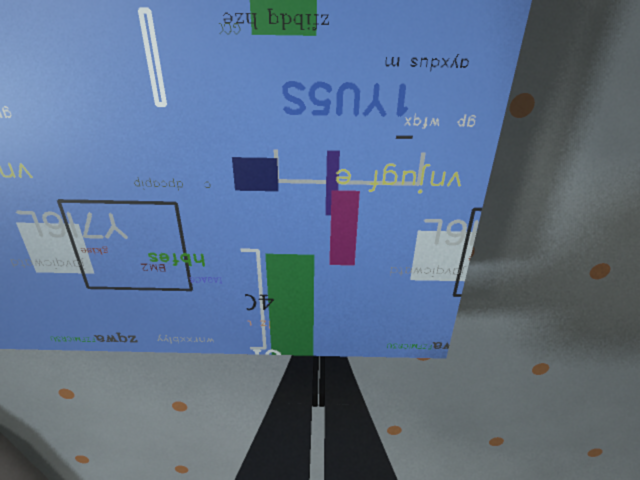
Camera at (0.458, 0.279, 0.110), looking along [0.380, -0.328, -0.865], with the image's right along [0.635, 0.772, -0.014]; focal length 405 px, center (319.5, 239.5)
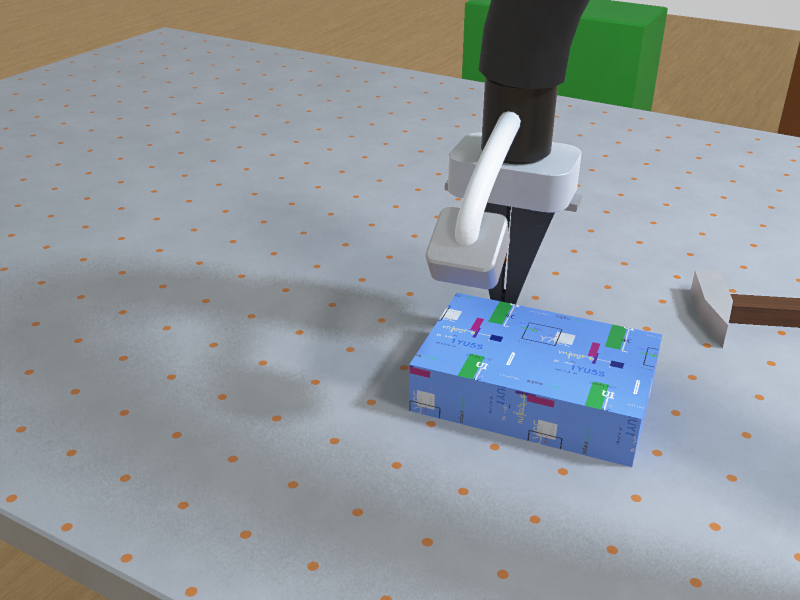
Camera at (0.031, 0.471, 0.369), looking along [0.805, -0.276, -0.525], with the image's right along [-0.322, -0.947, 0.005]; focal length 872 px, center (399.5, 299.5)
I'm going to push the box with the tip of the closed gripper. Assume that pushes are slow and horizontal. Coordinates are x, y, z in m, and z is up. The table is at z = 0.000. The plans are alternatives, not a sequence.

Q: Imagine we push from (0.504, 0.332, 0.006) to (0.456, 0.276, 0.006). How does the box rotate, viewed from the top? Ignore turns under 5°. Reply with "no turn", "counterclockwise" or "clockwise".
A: counterclockwise

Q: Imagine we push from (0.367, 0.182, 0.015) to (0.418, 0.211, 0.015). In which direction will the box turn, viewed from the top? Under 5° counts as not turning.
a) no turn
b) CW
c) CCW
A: a

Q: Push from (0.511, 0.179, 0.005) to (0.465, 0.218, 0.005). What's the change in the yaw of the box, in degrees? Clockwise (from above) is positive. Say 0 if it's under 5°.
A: 0
